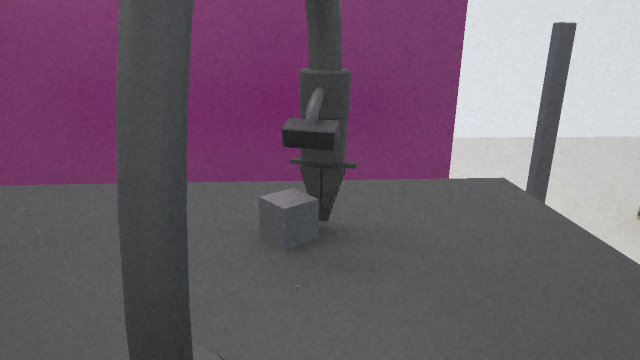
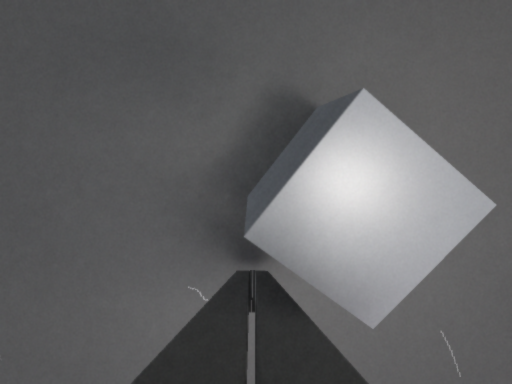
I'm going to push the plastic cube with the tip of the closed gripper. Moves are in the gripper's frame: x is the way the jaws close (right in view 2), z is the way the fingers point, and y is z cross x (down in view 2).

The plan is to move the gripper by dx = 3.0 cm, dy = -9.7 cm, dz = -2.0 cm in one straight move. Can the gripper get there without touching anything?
No
